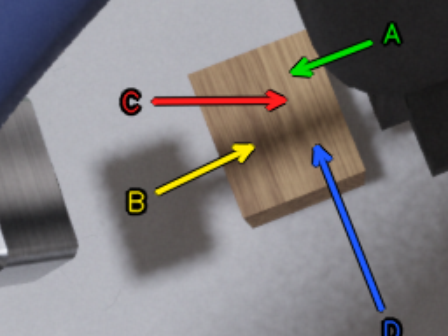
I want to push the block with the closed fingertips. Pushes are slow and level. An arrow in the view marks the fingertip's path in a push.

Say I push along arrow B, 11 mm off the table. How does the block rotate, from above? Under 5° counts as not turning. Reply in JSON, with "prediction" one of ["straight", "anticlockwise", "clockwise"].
{"prediction": "straight"}
